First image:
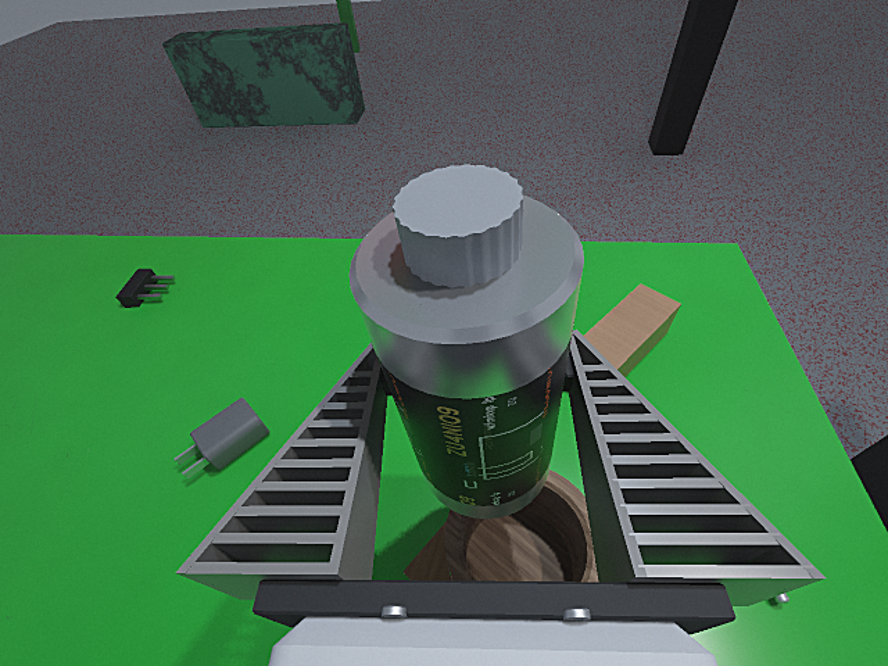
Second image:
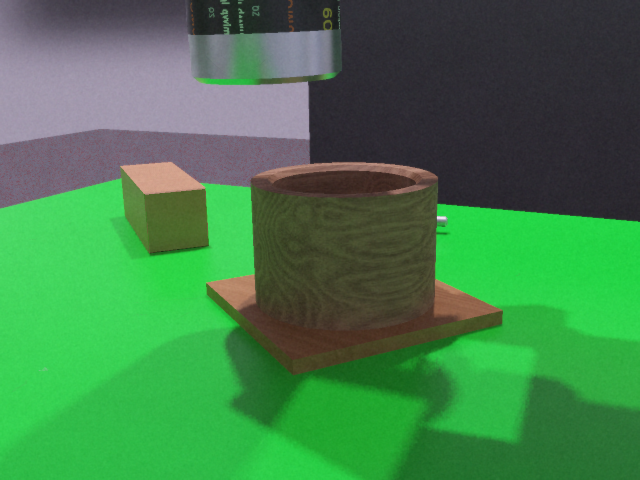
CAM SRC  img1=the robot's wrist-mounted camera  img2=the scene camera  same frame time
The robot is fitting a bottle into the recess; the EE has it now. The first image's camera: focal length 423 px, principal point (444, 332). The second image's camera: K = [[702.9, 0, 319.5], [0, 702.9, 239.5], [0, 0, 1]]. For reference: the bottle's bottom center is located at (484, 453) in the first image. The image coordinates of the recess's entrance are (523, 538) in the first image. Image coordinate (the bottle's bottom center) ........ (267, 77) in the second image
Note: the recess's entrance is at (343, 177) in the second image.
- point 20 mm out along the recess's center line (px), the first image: (527, 524)
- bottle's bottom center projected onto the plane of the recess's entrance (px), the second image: (271, 182)
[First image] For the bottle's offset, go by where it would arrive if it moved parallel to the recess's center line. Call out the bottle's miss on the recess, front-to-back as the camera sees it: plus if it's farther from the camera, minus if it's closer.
+19.0 mm
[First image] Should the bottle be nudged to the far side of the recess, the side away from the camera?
No
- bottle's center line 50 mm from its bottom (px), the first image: (476, 382)
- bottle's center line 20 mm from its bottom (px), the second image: (264, 16)
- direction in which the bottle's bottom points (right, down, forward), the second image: [0.03, 0.95, 0.31]
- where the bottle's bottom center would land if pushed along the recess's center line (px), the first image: (484, 488)
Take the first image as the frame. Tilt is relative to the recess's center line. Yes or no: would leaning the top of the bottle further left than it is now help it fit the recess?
no
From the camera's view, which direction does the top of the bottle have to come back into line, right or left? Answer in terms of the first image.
Right
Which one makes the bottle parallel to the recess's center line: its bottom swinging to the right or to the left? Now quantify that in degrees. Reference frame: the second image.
left, 1.0°
